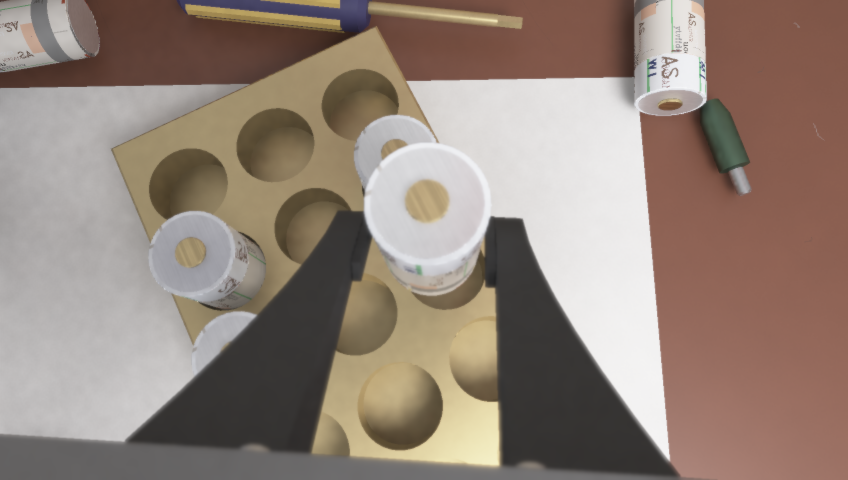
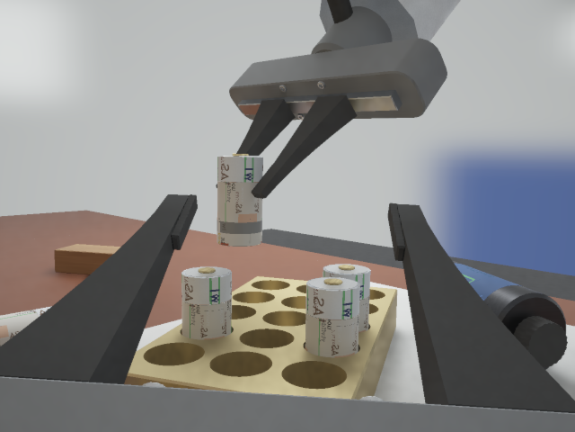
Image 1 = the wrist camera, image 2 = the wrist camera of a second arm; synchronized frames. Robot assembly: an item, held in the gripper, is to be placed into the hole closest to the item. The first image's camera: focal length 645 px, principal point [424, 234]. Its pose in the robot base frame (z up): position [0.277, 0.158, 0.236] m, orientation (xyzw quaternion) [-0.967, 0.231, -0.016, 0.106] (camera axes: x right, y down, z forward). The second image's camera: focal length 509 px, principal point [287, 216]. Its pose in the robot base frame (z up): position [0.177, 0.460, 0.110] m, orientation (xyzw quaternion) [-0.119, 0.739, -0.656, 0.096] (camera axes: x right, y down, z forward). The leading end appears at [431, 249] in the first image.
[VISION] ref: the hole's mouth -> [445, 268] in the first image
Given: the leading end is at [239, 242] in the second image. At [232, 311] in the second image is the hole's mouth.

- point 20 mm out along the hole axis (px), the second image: [232, 279]
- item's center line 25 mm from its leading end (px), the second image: [239, 199]
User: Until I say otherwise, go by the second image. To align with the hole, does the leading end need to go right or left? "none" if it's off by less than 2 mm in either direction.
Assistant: left
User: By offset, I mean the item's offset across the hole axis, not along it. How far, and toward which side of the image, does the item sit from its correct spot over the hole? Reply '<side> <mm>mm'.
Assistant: right 4mm
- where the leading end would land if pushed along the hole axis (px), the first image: [431, 272]
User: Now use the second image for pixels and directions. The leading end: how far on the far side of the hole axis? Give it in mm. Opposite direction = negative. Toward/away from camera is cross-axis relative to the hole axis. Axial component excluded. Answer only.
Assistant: -3
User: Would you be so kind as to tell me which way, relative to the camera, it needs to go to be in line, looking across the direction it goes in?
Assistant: Away from the camera
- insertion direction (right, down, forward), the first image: [0.02, 0.21, 0.98]
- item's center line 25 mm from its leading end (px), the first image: [429, 229]
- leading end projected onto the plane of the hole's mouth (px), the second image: [239, 313]
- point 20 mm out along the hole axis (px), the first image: [446, 258]
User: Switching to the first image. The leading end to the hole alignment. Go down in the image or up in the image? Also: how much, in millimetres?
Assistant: 1 mm up
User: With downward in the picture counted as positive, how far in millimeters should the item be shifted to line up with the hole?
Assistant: -1 mm
